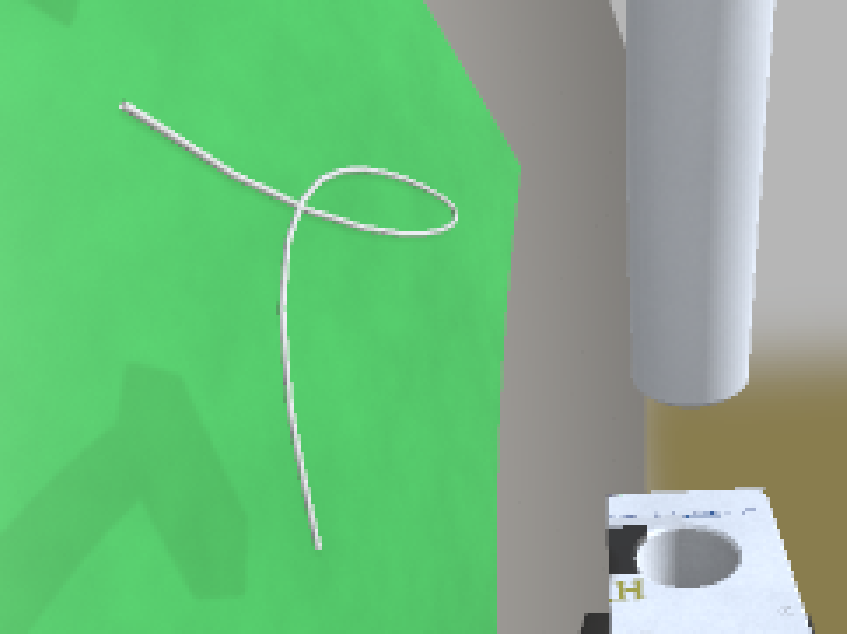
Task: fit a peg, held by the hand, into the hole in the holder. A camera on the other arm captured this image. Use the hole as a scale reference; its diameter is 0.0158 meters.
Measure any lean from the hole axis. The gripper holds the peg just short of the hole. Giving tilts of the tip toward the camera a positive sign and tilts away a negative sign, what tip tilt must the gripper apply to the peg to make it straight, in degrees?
+6.9°
